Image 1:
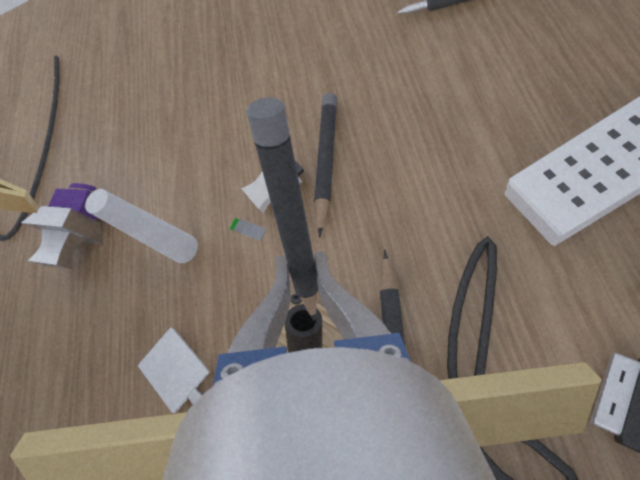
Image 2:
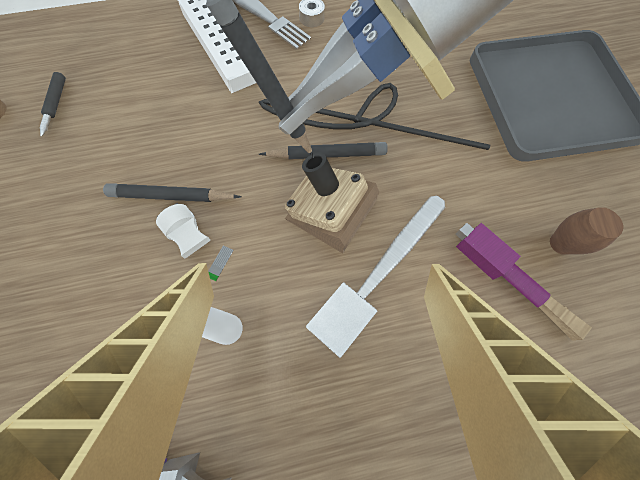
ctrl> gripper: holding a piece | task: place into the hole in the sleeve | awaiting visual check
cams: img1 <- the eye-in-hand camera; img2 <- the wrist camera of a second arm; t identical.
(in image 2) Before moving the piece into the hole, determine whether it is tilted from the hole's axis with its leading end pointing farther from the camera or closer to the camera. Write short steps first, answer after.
If it were straight, the piece would be seen about 54° from end-on
It's seen about 48° from end-on
Its back end leans 54 - 48 = 6° closer to the camera, so its leading end points farther from the camera
Final answer: Farther
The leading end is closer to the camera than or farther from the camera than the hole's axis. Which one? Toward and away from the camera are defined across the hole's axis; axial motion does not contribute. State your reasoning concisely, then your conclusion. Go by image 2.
Image 2: leading end at [313, 157], hole at [313, 162]
Image 1: leading end at [314, 319], hole at [303, 320]
Let g be the gap along the axis, d the offset away from image 2's camera, and s the offset to the right in image 2
s ≈ 1.3 mm
In image 2 it looks 3.0 mm out along the axis: 0.8 g + 0.6 d = 3.0
In image 1 it looks 4.9 mm across the axis (right is positive): 0.97 d + 0.22 s = 4.9
Solving: g = 0.2 mm, d = 4.8 mm
Final answer: Farther
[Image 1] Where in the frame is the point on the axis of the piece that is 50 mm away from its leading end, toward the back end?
[296, 242]
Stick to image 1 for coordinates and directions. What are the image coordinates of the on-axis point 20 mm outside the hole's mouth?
[301, 293]
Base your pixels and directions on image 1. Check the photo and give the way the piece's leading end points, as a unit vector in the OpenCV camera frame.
[0.12, 0.69, 0.71]
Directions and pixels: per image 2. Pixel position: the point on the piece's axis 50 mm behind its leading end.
[276, 96]
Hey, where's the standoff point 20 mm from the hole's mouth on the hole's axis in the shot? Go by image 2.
[300, 138]
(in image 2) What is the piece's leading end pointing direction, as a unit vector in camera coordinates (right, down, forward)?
[0.38, 0.45, 0.81]
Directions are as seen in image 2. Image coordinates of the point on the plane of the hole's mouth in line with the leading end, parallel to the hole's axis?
[313, 157]
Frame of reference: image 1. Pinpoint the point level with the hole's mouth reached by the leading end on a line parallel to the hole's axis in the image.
[314, 319]
